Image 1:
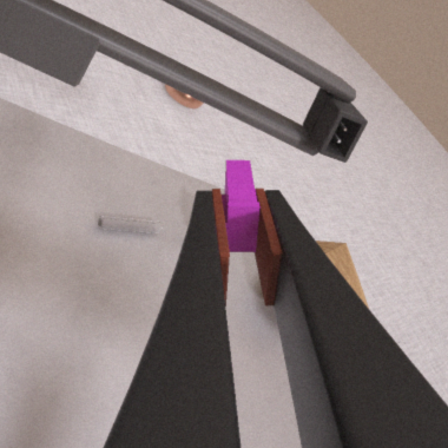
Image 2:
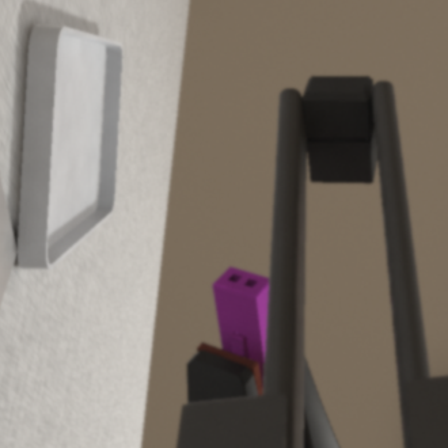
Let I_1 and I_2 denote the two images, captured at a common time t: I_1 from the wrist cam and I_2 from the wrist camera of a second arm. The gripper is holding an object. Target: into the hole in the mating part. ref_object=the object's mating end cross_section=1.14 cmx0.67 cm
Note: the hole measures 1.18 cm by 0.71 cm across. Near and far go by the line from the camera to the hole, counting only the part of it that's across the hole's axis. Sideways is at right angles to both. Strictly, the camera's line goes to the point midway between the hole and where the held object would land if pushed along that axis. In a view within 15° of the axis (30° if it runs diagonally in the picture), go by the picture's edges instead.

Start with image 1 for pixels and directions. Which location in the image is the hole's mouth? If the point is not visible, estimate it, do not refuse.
(343, 137)

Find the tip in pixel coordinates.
(237, 177)

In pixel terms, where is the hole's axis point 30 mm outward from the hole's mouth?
(377, 186)

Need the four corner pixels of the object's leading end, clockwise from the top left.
(225, 159), (250, 159), (247, 195), (224, 195)

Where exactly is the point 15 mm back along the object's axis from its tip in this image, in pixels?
(239, 204)

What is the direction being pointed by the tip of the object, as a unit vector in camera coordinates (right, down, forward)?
[0.05, -0.35, 0.93]

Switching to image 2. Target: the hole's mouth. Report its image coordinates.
(344, 171)

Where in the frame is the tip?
(242, 280)

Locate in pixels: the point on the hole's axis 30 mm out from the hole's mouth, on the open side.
(351, 267)

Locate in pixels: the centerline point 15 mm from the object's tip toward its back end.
(249, 333)

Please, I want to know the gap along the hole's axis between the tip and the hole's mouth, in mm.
9.5

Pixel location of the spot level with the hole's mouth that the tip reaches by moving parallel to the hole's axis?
(237, 246)

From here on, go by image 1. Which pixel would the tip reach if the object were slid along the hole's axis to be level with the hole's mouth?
(233, 162)

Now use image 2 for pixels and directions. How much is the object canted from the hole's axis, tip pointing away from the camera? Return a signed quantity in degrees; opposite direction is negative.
3.0

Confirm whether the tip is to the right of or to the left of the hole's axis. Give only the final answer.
Left

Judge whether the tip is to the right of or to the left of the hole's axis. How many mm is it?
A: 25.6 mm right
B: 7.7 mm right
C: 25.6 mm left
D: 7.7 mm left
C

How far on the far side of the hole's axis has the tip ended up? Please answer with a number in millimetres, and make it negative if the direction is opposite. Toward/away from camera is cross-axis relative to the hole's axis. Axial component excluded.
-22.5

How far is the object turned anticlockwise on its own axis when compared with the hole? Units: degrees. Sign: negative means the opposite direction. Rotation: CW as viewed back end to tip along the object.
20.8

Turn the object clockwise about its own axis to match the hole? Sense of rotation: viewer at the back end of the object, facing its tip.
Yes

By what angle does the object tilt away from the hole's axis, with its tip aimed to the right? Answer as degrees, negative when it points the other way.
1.0
